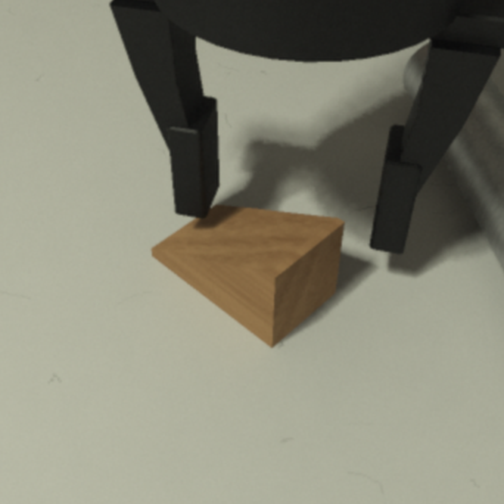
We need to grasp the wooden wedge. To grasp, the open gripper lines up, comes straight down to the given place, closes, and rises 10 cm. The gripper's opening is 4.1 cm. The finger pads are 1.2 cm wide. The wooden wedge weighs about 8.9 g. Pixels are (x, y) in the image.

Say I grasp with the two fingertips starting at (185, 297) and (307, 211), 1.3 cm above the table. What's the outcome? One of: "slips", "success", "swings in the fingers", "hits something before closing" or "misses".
success
